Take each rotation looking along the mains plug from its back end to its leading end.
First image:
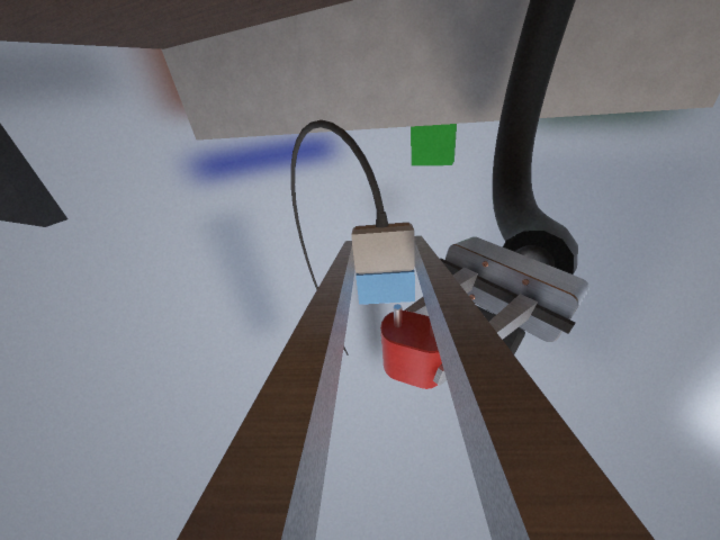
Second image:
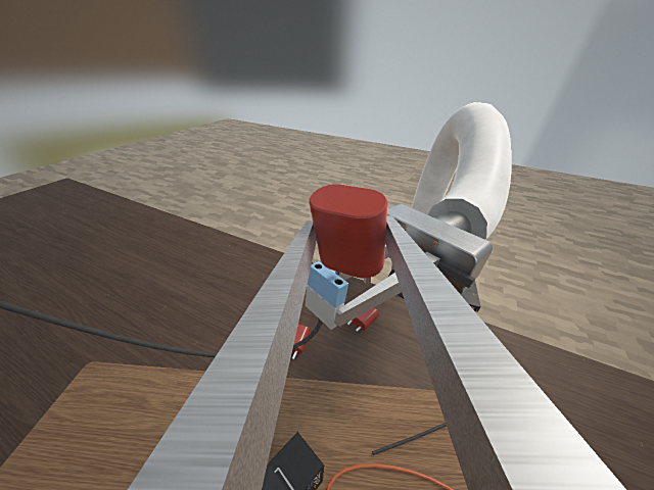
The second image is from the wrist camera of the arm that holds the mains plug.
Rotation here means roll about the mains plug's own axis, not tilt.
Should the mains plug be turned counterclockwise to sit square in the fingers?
Yes
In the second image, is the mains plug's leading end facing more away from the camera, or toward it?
Away
